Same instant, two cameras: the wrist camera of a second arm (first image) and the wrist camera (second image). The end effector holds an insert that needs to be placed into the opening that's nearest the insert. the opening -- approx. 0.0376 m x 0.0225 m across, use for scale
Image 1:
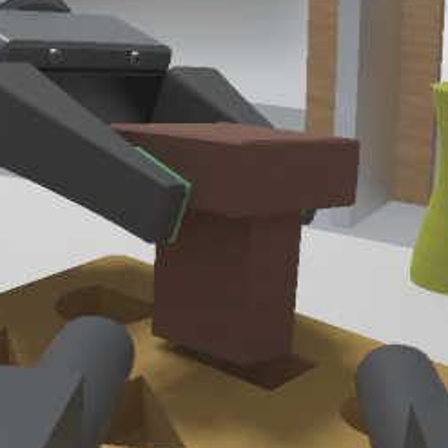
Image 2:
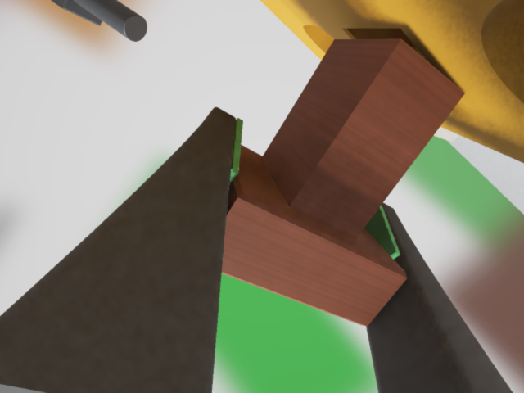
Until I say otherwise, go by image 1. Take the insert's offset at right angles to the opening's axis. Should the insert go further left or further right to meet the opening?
right
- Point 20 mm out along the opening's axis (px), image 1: [245, 293]
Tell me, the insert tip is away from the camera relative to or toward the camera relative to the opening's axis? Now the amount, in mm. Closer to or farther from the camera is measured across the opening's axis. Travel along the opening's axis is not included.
2.4 mm away
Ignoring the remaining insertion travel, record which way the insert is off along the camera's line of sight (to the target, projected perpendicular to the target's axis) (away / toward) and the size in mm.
Away, 2.4 mm
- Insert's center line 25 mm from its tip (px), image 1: [225, 260]
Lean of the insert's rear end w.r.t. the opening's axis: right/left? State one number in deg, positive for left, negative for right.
-2.5
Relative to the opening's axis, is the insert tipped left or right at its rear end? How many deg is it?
2.5 deg right
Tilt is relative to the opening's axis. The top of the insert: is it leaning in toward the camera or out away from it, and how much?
Out away from the camera, 8.4 degrees
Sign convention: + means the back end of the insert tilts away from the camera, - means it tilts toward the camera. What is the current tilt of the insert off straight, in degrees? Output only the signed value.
+8.4
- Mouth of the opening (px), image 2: [392, 58]
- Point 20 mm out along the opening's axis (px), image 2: [343, 113]
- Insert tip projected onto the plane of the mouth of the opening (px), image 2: [398, 53]
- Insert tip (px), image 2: [390, 62]
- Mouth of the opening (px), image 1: [244, 356]
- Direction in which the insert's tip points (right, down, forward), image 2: [0.52, -0.82, -0.25]
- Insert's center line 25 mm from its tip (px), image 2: [337, 142]
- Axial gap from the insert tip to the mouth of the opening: 2.8 mm
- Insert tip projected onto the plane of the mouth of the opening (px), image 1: [220, 352]
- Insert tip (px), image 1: [220, 343]
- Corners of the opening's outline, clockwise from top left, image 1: [171, 349], [221, 327], [318, 363], [269, 389]
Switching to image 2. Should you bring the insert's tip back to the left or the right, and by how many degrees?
The right, 8.8°
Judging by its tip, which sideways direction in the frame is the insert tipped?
Left
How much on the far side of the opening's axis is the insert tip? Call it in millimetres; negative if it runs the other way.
-7.4
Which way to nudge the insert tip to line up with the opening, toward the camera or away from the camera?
Away
